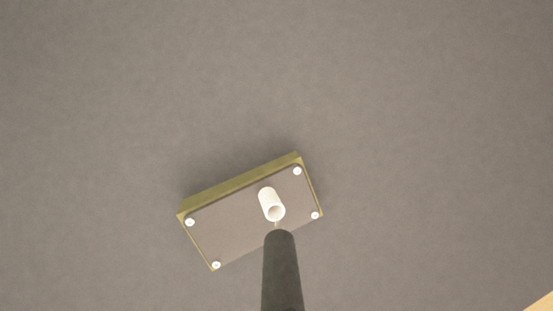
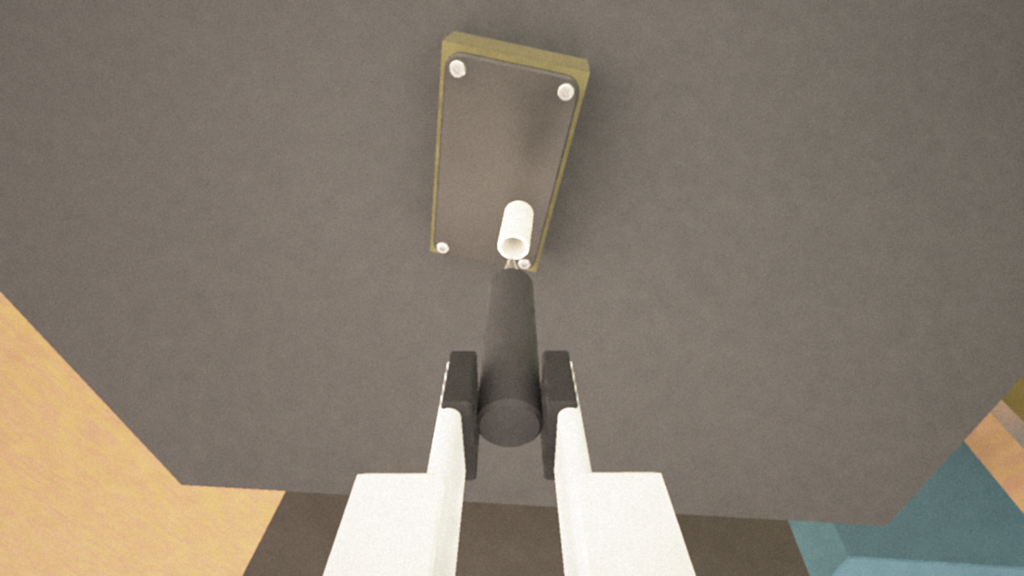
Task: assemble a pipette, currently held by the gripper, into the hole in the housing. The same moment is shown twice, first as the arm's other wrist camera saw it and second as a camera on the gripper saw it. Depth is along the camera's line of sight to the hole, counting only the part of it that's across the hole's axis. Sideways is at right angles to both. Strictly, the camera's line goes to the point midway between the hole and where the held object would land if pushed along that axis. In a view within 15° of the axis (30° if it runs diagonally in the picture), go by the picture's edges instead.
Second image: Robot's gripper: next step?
Tilt the pipette's rear end 4 degrees left and 11 degrees away from the camera, pivoting on its tip. Then slide it straight in.
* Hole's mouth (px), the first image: (275, 212)
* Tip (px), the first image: (278, 218)
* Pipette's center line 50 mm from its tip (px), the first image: (281, 281)
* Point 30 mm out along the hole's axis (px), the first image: (287, 238)
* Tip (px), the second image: (511, 259)
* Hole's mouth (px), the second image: (513, 247)
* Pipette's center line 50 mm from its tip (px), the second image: (510, 329)
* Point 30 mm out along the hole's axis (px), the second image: (505, 293)
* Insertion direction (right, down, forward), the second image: [0.10, -0.65, 0.75]
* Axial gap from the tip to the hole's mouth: 8.5 mm
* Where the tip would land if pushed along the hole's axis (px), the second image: (513, 247)
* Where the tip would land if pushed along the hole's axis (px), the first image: (275, 212)
